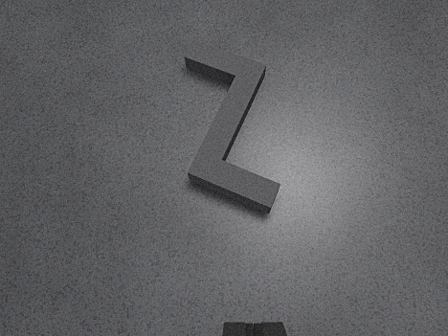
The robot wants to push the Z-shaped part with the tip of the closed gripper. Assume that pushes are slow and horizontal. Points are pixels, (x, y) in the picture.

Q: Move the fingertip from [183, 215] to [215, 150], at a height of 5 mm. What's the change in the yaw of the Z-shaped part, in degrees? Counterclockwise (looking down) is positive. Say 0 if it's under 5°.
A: 0
